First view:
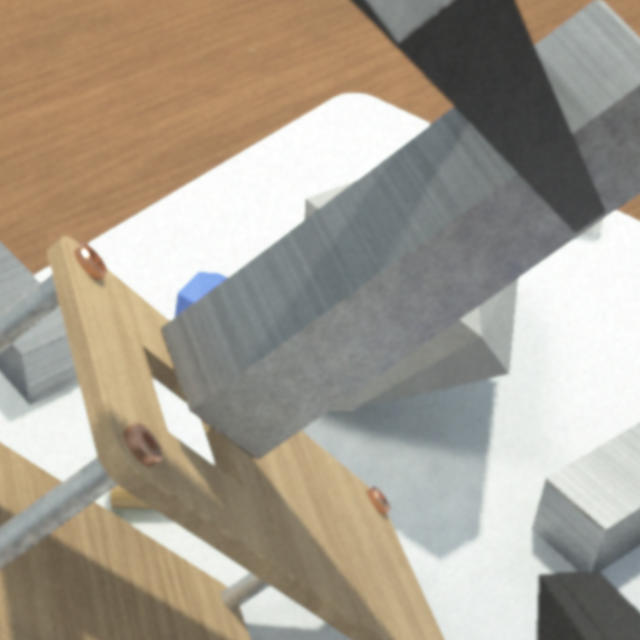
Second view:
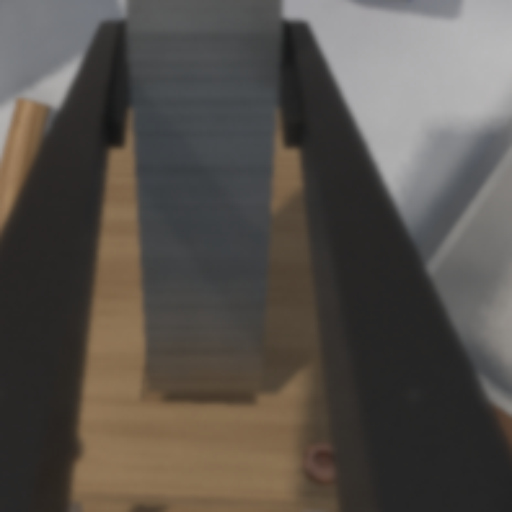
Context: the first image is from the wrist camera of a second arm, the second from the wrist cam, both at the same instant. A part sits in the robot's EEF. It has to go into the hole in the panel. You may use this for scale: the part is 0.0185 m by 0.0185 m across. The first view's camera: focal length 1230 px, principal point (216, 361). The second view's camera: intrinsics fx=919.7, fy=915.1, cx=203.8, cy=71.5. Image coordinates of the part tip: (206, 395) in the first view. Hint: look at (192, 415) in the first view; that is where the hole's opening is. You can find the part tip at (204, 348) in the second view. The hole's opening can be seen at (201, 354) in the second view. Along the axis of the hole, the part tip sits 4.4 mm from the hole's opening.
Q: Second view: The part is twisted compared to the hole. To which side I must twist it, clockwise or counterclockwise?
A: Clockwise
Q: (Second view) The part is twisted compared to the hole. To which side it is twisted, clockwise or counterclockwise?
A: Counterclockwise
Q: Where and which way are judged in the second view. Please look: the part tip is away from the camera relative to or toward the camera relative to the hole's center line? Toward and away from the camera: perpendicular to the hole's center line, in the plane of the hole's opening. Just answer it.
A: toward
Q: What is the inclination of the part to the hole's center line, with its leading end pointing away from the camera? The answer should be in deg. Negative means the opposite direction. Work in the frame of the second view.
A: 0.0
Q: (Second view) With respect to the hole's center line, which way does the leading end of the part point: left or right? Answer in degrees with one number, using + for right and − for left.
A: 0.0
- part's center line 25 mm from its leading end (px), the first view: (333, 304)
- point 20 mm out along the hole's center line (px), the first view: (291, 343)
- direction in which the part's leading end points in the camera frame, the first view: [-0.78, 0.57, 0.27]
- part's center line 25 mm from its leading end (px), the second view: (204, 245)
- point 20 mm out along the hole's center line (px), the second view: (201, 276)
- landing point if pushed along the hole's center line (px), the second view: (204, 364)
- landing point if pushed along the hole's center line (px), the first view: (185, 411)
